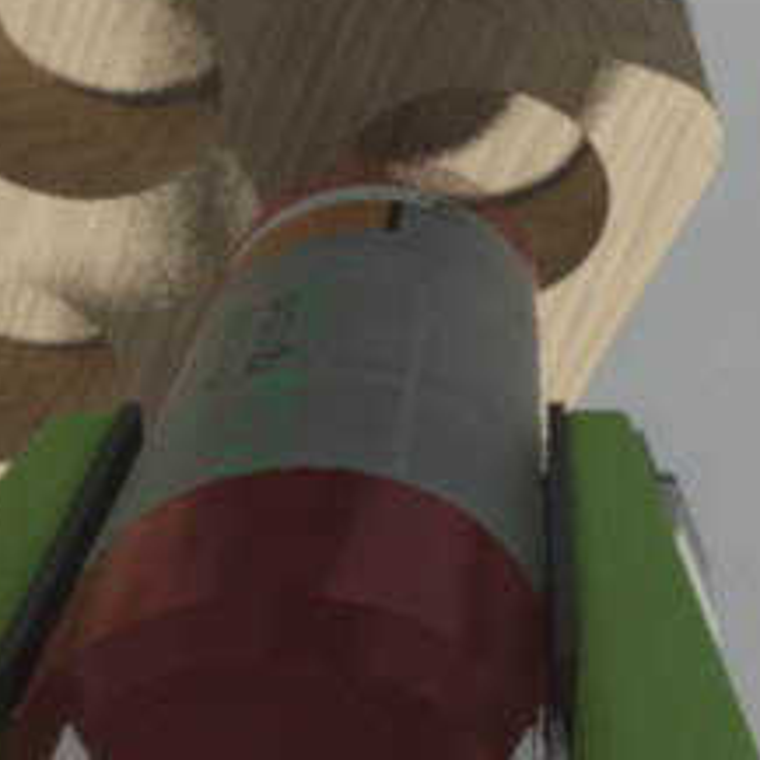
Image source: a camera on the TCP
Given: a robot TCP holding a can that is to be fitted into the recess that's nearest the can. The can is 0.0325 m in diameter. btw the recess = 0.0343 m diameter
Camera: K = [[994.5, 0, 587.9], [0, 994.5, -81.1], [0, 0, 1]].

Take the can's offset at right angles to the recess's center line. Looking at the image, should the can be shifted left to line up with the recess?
No

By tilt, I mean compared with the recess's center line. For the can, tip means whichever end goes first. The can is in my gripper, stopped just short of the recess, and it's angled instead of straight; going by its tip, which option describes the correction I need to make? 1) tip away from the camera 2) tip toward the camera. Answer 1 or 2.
2

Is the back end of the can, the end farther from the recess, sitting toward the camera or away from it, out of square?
Toward the camera

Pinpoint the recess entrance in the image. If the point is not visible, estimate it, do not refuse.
[472, 204]

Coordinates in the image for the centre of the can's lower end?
[389, 281]

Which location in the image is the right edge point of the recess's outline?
[608, 216]

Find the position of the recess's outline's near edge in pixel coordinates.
[489, 88]

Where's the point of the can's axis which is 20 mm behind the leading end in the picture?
[361, 413]

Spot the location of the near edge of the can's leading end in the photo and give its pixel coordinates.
[402, 164]

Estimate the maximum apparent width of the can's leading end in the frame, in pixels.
262

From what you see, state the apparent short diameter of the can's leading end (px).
227

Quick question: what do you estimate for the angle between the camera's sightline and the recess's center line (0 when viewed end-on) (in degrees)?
40

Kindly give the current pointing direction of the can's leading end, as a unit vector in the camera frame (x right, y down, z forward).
[-0.07, -0.24, 0.97]

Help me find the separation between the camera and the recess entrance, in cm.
12.9 cm

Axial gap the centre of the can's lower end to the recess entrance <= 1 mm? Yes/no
No

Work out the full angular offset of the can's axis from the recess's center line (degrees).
10
